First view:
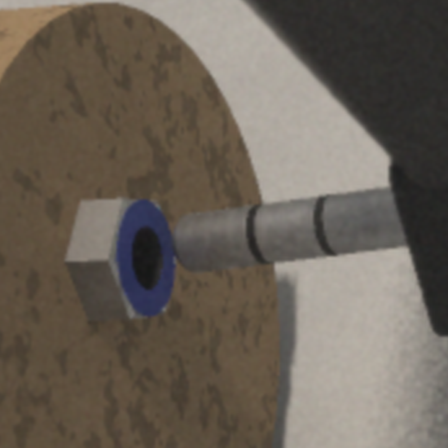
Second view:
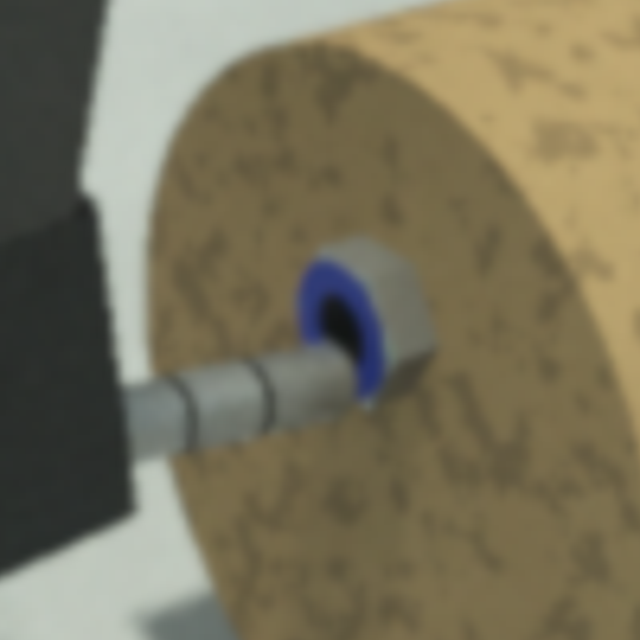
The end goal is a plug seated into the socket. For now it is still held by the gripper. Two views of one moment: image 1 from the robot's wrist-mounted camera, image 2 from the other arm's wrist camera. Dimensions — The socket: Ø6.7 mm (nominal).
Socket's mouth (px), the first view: (147, 258)
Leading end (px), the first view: (183, 244)
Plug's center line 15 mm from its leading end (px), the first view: (314, 227)
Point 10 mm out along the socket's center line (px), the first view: (240, 253)
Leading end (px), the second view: (340, 379)
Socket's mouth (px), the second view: (340, 330)
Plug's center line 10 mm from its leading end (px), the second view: (242, 400)
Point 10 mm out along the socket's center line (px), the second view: (241, 363)
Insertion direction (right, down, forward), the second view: [0.82, -0.25, 0.52]
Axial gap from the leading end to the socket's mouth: 2.2 mm
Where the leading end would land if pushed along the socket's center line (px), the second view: (362, 372)
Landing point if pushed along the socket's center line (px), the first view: (164, 245)

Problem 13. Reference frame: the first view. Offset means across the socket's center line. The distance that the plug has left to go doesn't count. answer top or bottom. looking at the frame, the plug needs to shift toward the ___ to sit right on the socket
bottom

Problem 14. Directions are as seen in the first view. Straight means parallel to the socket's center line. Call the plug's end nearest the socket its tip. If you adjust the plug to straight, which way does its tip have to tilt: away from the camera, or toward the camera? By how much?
Toward the camera, 6 degrees

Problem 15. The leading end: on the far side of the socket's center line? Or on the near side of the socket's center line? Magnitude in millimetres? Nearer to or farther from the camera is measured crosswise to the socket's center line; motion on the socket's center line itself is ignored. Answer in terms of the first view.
3.8 mm to the far side
